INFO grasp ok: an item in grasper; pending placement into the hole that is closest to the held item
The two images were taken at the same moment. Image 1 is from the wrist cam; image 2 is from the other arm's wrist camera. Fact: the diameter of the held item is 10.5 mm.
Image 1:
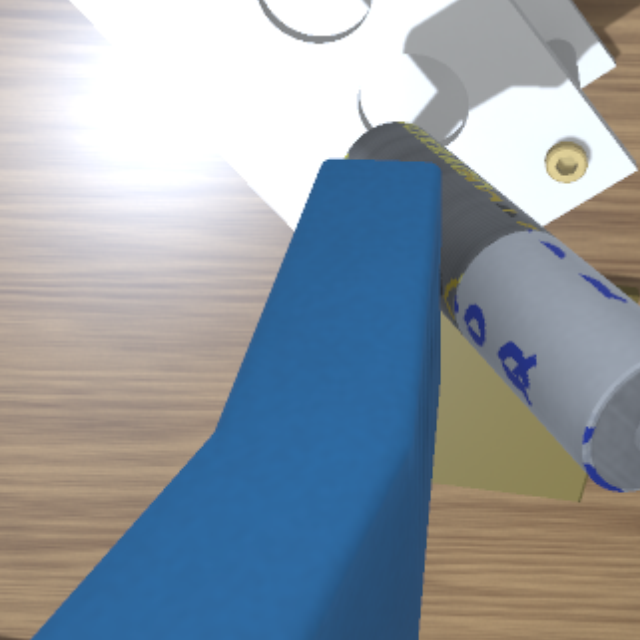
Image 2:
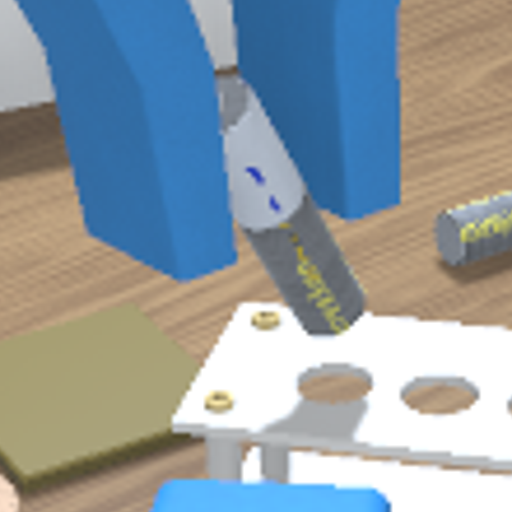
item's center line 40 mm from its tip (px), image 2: (225, 126)
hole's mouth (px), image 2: (334, 382)
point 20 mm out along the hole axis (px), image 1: (395, 206)
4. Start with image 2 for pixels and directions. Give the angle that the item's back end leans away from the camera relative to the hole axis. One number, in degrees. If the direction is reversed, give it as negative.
-22
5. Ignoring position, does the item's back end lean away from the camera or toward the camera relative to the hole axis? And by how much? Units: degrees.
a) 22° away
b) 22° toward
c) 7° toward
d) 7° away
b
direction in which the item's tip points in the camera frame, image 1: [-0.44, -0.39, 0.81]
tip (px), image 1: (389, 171)
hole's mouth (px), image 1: (413, 105)
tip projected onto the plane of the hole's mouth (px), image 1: (399, 120)
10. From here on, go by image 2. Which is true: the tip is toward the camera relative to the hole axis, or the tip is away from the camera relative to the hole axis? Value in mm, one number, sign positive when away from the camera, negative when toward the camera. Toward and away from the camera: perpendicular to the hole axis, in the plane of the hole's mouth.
2
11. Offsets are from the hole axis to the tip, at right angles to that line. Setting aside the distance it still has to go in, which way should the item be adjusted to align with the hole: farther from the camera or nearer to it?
Nearer
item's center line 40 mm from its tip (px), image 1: (621, 392)
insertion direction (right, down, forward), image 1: [0.03, -0.53, 0.85]
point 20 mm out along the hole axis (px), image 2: (329, 260)
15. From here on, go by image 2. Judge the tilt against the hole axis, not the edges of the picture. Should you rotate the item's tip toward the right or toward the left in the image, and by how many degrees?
Toward the left, 19°
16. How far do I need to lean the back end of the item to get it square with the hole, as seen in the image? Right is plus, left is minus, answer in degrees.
19°
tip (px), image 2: (332, 309)
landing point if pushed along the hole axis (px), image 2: (335, 374)
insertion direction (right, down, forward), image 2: [0.00, 0.80, 0.60]
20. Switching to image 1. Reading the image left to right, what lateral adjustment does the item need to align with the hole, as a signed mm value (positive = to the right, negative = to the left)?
+1 mm
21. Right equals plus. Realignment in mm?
1 mm
